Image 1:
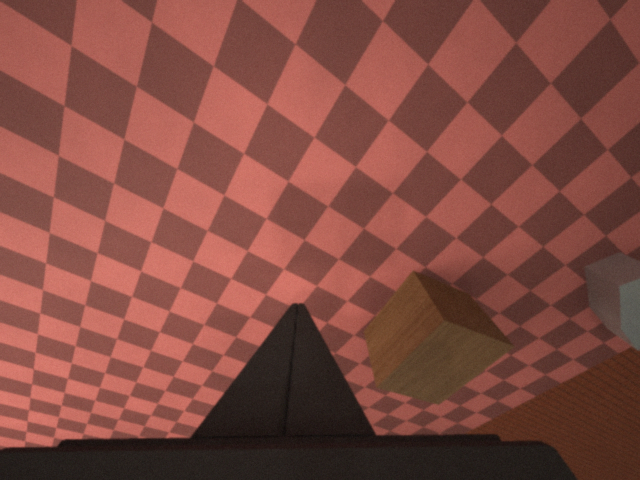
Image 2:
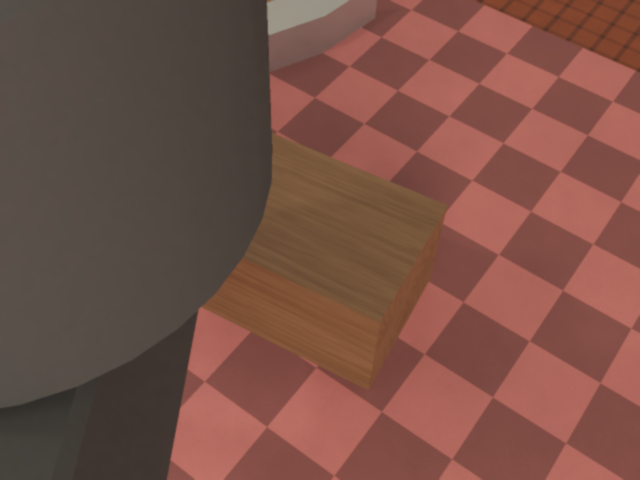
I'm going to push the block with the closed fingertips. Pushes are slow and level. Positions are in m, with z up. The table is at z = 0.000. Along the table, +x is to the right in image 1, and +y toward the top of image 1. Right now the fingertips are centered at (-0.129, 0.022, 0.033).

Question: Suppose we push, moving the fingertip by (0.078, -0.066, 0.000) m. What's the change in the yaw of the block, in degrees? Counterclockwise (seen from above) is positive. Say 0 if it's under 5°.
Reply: 44

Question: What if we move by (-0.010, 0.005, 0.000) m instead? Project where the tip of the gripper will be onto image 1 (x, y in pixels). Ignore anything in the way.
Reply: (279, 298)

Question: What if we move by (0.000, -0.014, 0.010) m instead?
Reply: (298, 337)

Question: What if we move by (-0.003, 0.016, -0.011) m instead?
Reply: (292, 270)

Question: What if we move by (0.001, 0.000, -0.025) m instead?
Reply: (302, 278)
